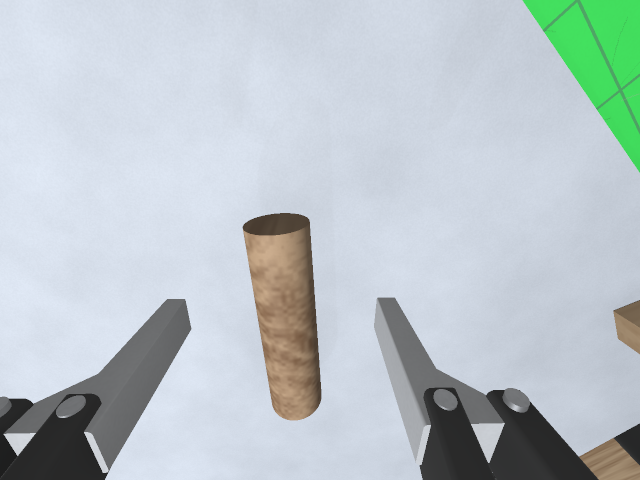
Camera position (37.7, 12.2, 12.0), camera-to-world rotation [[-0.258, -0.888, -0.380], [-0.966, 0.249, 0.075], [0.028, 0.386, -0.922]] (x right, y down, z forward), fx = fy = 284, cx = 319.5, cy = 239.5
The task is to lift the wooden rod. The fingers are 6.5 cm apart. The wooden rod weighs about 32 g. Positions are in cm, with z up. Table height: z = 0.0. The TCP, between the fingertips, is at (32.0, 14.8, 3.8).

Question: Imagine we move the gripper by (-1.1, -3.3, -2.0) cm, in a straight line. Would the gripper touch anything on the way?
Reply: Yes.
